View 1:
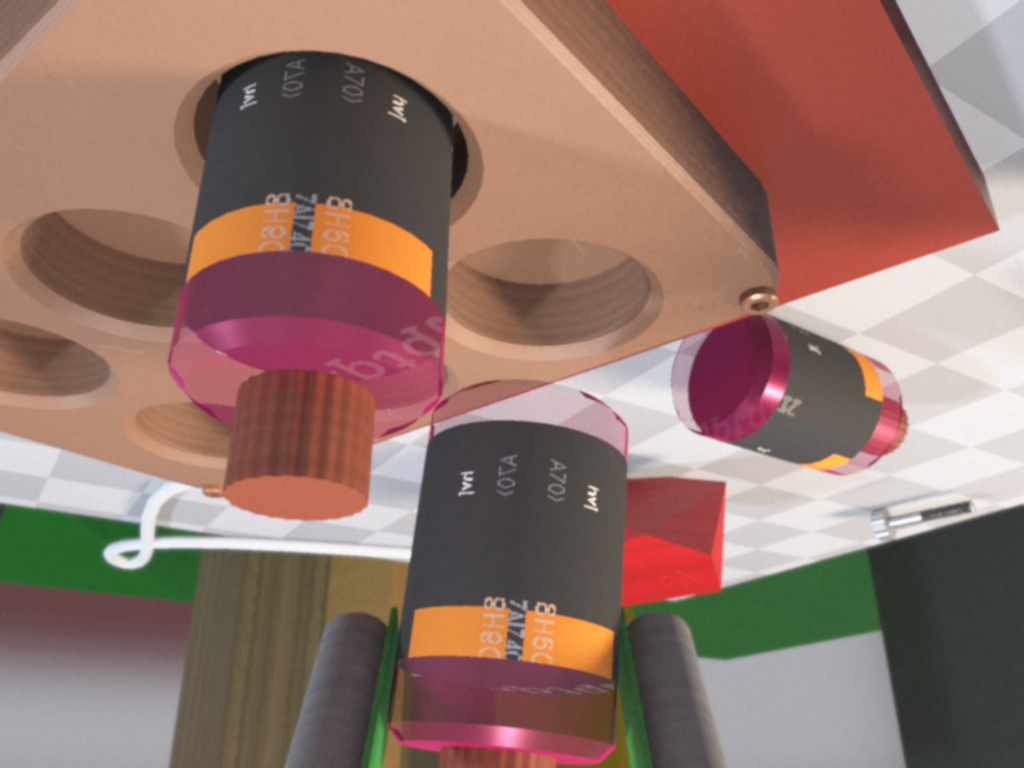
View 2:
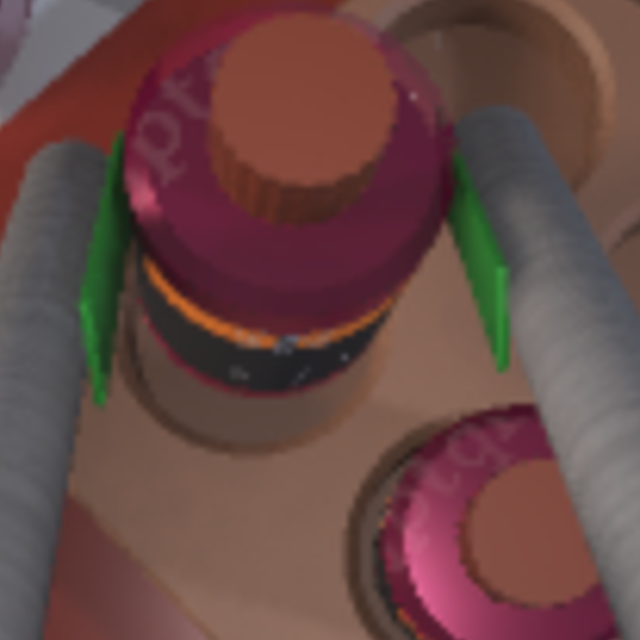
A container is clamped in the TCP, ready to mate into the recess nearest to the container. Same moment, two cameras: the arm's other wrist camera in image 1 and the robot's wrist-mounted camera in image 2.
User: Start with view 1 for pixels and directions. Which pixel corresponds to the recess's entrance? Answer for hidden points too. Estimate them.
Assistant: (545,306)
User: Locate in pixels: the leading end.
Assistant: (530,417)
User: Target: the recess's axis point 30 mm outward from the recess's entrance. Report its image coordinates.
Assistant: (548,477)
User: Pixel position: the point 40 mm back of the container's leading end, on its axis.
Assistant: (505,683)
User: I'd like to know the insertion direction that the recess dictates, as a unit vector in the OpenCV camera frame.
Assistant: [-0.01, -0.90, 0.43]
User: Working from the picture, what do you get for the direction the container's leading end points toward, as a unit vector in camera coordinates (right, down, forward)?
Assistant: [0.09, -0.90, 0.43]
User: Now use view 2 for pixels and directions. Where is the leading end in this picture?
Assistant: (263,277)
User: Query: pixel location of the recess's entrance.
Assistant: (250,313)
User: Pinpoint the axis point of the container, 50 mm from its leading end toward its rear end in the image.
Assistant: (294,141)
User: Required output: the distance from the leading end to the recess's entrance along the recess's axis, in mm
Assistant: 20 mm
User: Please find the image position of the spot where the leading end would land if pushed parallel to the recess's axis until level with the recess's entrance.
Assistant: (269,312)
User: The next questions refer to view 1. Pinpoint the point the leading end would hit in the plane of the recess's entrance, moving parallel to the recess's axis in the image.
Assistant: (529,306)
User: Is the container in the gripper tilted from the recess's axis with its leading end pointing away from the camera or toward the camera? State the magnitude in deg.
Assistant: 0°
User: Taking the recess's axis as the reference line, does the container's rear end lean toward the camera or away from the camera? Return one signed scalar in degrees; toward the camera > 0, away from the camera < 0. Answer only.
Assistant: 0
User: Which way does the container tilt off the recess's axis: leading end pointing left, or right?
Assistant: right
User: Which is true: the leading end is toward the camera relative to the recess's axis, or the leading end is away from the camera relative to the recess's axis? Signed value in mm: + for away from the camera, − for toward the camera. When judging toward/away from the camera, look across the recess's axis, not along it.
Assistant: 0
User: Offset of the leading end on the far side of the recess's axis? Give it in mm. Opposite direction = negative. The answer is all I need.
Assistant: 0
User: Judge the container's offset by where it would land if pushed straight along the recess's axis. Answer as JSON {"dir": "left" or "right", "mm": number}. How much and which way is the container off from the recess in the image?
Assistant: {"dir": "left", "mm": 3}
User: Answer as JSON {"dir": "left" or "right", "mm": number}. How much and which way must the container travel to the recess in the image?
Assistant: {"dir": "right", "mm": 3}
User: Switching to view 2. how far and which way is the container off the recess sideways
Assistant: 3 mm right
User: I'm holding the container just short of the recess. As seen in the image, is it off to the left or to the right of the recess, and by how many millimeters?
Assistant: To the right, 3 mm
